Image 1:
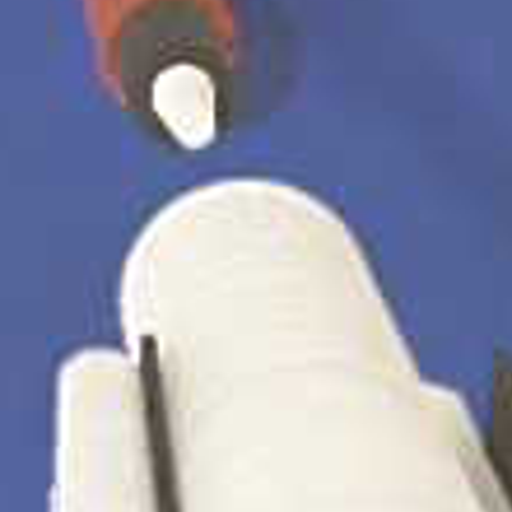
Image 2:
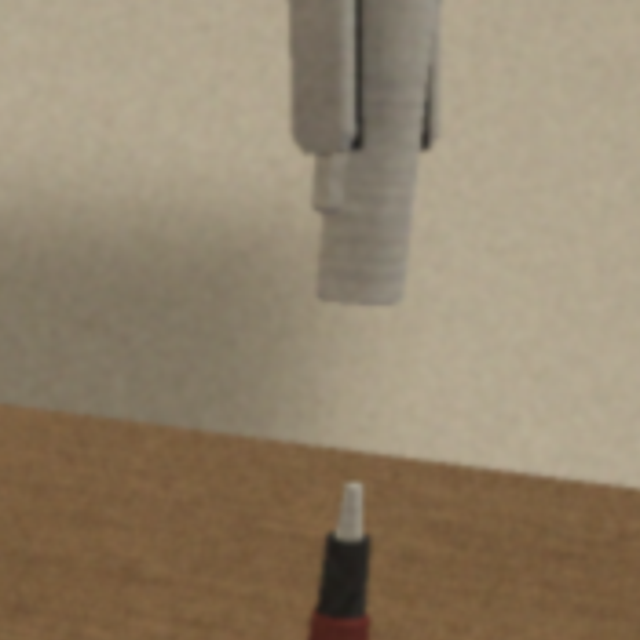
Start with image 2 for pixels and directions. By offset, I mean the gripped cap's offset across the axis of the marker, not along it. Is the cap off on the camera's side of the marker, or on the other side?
the other side
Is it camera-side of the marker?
No.
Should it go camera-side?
Yes.
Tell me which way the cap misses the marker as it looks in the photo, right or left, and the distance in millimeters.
Left, 1.9 millimeters
